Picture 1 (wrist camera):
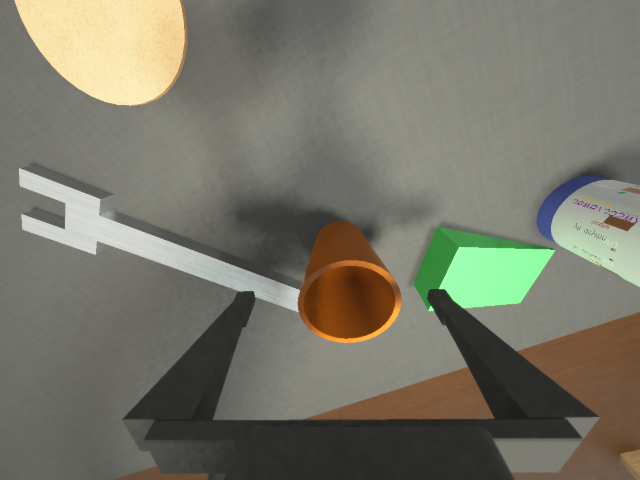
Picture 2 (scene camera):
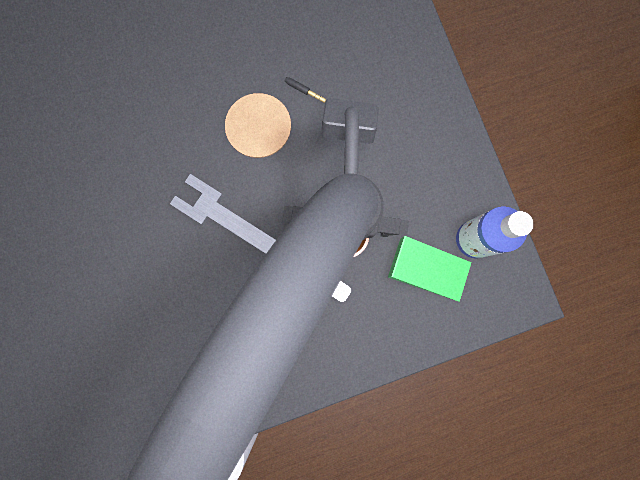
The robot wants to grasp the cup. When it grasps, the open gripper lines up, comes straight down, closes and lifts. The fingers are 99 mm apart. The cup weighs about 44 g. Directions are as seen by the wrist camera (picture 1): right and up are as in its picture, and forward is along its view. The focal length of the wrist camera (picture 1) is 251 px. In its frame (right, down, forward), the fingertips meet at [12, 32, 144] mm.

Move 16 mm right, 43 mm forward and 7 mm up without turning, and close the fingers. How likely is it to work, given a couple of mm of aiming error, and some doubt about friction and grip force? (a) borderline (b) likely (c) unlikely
b
